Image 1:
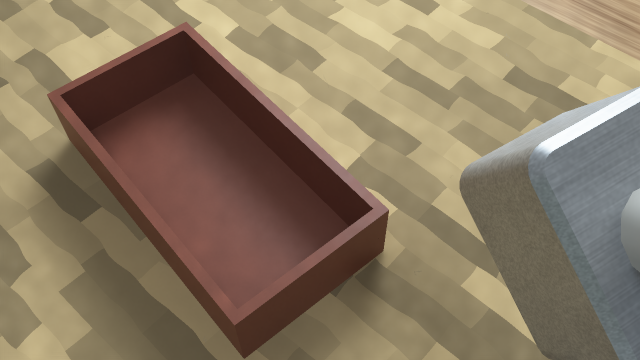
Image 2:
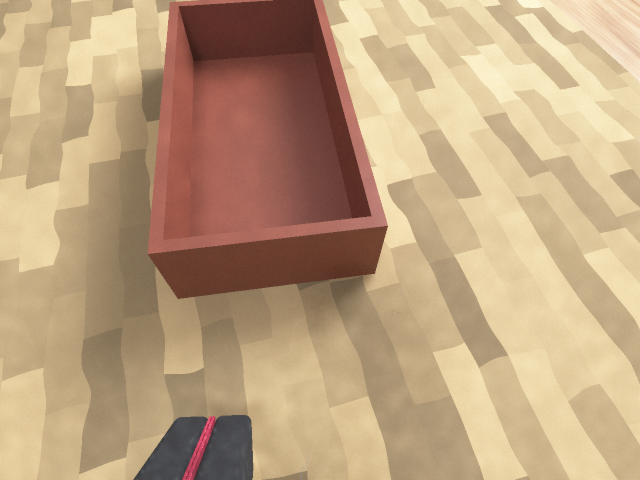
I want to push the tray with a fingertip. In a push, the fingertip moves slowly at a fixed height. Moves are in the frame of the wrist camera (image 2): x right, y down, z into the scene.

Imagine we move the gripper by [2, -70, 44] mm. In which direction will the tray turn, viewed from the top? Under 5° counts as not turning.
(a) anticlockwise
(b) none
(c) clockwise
b
